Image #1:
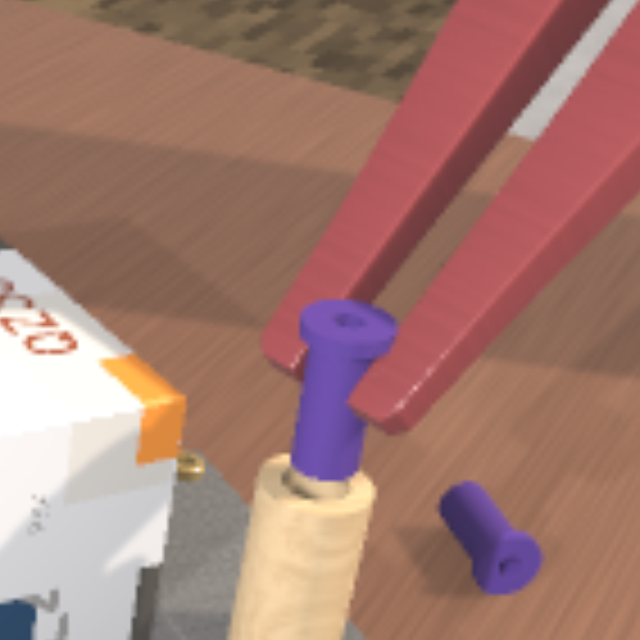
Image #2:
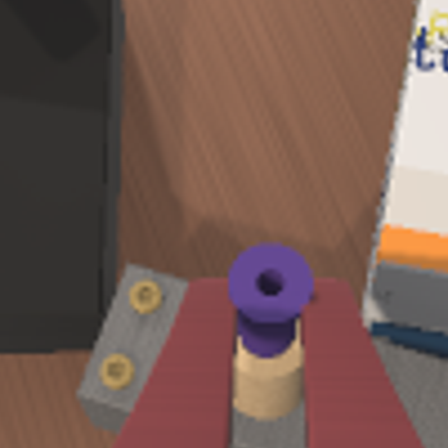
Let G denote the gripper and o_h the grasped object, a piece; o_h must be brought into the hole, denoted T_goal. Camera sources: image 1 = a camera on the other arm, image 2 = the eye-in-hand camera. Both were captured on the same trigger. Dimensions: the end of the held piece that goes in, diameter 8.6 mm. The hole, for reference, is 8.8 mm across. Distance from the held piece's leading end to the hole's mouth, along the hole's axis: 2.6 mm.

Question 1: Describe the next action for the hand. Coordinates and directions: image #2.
Move the piece 0.8 mm away from the camera. Then guide it straight in.
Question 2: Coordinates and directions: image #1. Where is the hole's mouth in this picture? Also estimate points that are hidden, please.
(316, 483)
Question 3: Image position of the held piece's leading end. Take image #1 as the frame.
(324, 463)
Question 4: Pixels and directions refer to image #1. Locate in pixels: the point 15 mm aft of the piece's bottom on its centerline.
(343, 356)
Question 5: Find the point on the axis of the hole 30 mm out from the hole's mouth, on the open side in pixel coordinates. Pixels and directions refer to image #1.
(362, 262)
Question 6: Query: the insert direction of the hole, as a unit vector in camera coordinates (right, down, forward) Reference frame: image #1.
[-0.10, 0.80, 0.59]
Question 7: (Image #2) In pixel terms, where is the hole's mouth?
(266, 330)
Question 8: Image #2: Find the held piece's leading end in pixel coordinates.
(266, 330)
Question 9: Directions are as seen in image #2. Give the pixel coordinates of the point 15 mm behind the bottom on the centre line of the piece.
(269, 294)
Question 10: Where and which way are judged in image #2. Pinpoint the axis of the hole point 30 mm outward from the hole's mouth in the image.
(268, 259)
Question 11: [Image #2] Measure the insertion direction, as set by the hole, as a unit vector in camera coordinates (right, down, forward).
[-0.01, 0.42, 0.91]
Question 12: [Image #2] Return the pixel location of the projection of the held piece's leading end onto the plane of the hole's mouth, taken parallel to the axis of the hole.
(266, 335)
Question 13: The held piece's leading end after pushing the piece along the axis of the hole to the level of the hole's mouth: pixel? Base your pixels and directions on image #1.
(320, 481)
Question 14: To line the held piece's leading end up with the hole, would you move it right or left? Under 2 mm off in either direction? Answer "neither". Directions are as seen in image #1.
neither
